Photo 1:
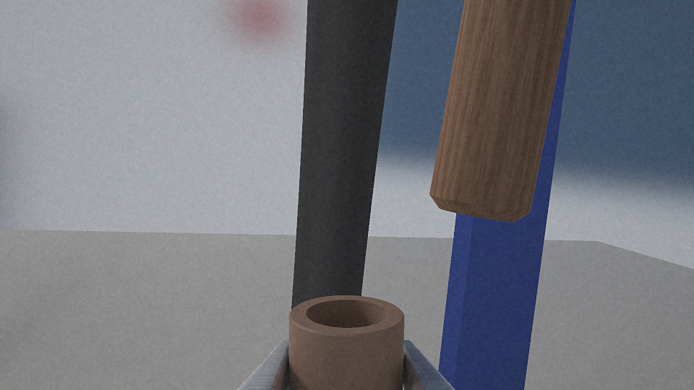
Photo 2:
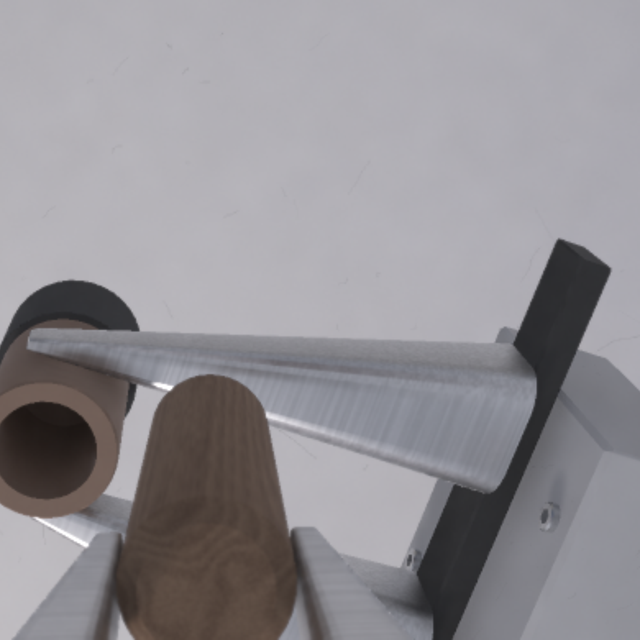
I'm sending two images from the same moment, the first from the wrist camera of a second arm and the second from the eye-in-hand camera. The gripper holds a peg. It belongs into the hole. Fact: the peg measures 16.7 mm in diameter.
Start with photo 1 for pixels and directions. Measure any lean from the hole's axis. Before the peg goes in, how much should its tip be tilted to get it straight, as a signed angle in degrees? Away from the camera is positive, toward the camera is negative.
+5°
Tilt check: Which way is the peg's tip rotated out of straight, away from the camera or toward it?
The tip is rotated 5° toward the camera.
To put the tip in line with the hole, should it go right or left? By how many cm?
2.36 cm left
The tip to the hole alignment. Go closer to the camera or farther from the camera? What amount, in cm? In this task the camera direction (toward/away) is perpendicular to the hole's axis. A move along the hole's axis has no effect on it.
1.82 cm farther
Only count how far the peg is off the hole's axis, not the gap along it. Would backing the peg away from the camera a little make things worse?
No
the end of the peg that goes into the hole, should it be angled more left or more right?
right
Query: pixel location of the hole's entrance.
(346, 312)
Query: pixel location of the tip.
(476, 214)
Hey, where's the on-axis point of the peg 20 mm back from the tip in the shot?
(498, 96)
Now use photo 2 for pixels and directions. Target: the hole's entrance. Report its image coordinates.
(44, 450)
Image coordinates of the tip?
(209, 429)
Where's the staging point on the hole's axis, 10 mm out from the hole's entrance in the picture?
(37, 476)
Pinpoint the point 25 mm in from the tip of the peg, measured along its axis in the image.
(209, 473)
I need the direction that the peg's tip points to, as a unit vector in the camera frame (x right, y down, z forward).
[-0.02, -0.04, 1.00]
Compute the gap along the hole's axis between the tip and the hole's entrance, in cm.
2.47
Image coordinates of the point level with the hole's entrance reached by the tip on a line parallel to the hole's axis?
(208, 370)
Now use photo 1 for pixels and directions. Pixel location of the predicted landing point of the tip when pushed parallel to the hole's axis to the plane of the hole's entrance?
(470, 354)
